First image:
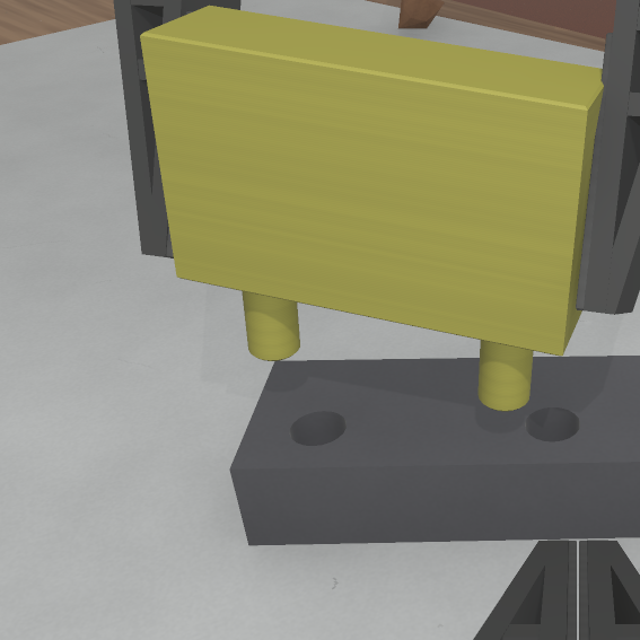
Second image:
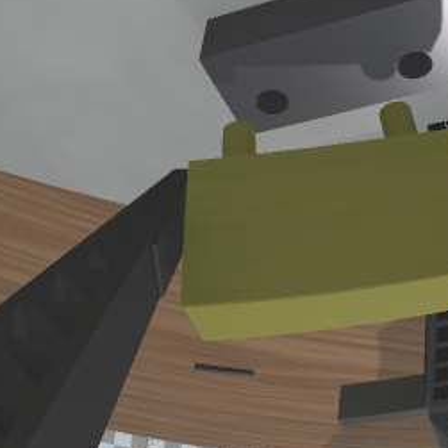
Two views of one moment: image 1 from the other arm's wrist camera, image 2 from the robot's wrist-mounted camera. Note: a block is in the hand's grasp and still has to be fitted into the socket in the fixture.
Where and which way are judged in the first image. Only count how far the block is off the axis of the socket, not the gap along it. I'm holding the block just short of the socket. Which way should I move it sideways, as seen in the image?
Right.
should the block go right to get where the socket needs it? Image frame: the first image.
yes
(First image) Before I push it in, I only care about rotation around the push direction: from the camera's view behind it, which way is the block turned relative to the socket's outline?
Clockwise
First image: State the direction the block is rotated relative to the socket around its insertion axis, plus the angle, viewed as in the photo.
clockwise, 15°
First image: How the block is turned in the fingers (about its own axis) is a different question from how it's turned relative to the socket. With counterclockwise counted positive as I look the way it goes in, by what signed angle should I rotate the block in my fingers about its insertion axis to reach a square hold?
-4°
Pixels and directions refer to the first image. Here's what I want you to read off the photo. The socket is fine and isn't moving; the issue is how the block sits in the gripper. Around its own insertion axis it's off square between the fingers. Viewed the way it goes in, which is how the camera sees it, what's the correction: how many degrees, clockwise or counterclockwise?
4 degrees clockwise
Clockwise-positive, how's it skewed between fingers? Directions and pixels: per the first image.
-4°
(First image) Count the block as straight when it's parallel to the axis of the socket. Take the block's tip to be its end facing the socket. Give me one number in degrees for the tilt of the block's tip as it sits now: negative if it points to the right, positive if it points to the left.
+5°
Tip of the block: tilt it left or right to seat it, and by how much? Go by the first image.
Right by 5°
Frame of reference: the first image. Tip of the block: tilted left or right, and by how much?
Left by 5°
